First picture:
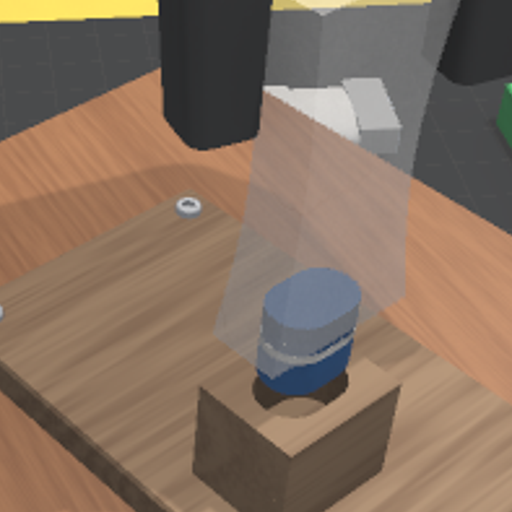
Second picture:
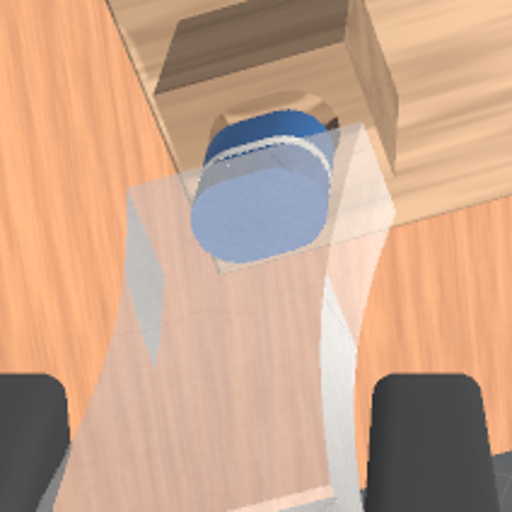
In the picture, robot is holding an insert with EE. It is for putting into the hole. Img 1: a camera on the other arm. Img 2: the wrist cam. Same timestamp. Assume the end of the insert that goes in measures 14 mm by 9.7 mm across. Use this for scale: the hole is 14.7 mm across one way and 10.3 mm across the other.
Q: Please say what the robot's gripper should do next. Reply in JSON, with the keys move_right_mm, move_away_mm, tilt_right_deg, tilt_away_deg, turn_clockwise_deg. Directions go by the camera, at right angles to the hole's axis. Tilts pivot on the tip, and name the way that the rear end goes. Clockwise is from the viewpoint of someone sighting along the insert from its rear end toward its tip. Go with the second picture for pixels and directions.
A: {"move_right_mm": 0.1, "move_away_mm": 0.2, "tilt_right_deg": 0, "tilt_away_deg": 0, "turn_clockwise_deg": 0}
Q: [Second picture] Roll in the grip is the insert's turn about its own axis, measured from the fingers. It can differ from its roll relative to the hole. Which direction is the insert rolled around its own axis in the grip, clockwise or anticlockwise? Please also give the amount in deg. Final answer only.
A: anticlockwise, 17.4 degrees
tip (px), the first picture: (302, 365)
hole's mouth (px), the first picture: (300, 384)
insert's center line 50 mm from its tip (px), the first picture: (353, 42)
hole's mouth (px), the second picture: (274, 137)
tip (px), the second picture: (270, 152)
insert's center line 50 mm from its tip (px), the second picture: (208, 485)
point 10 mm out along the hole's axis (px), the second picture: (265, 187)
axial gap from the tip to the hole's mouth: 3 mm
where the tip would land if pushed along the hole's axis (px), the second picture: (273, 135)
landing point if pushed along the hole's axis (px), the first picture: (299, 383)
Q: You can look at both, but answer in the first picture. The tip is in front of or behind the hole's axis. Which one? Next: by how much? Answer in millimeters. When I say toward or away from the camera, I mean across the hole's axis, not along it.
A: 0 mm
